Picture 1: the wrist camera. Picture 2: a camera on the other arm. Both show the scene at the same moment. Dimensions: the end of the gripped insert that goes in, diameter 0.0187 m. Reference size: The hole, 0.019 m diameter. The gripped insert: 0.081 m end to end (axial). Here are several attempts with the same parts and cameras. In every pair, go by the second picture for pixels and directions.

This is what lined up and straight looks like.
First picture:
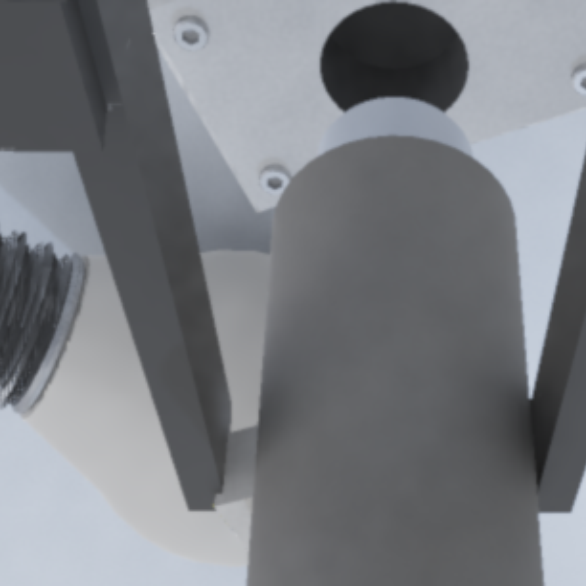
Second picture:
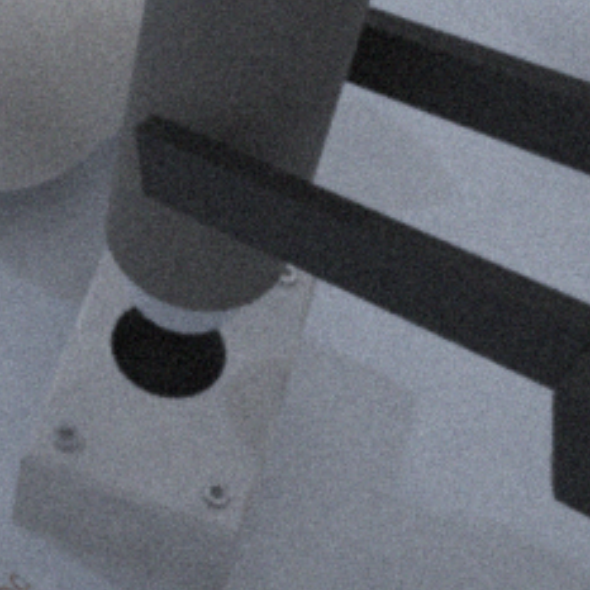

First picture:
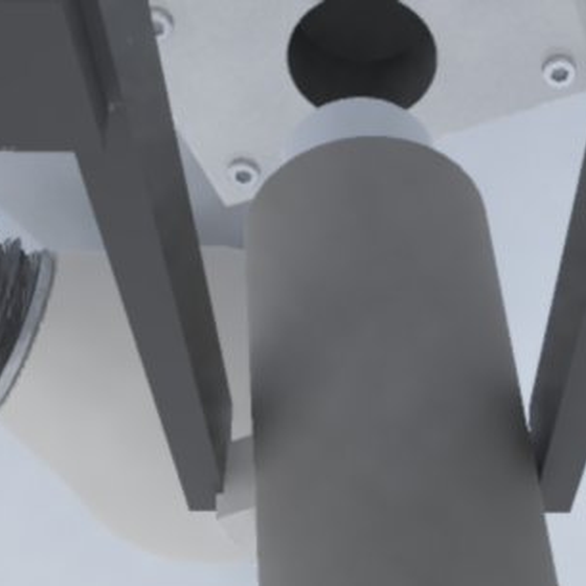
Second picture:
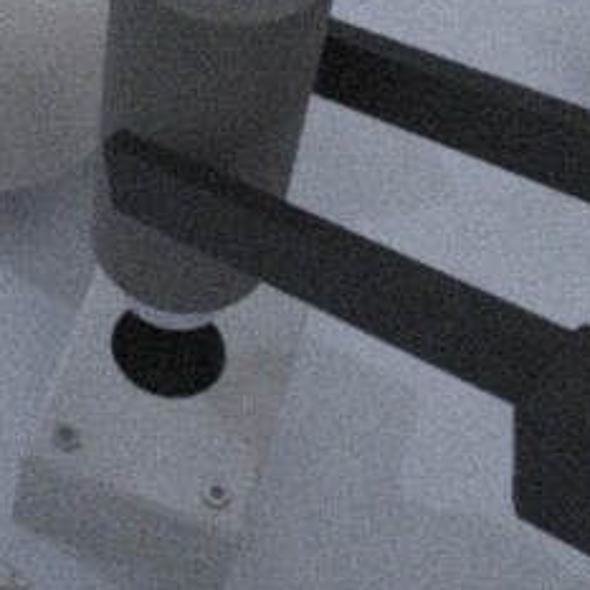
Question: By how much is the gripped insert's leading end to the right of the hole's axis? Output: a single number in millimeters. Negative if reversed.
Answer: -2
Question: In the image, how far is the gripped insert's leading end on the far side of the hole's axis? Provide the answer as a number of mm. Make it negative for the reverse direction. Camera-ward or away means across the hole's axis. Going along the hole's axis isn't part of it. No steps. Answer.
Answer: 1

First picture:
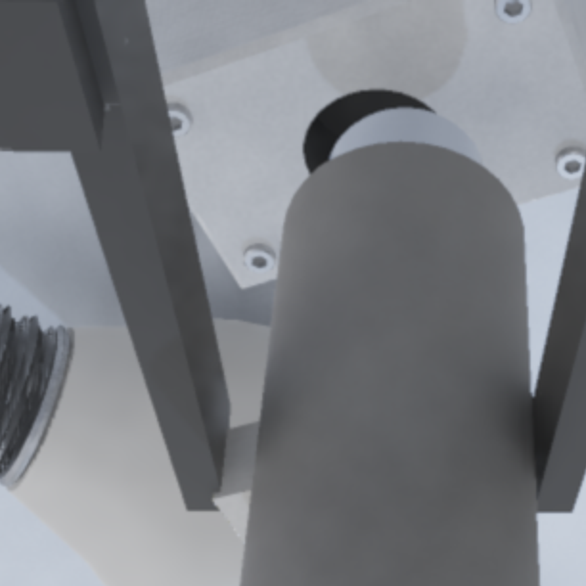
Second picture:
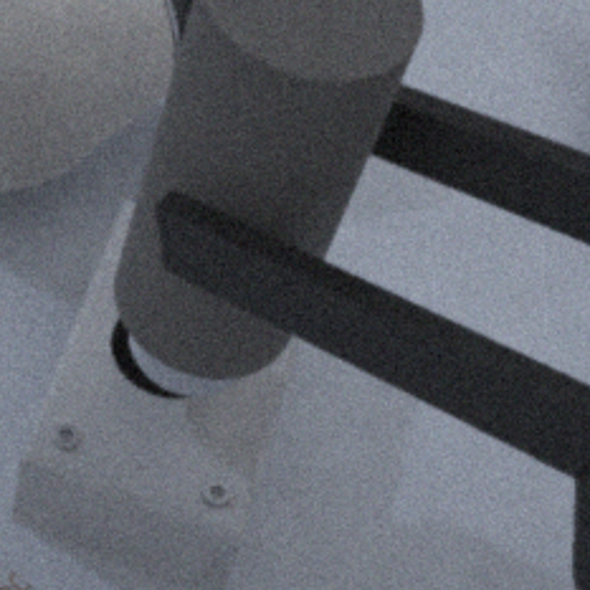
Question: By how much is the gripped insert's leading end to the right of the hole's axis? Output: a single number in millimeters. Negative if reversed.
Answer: 3
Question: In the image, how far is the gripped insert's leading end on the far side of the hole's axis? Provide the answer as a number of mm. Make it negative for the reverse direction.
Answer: -5
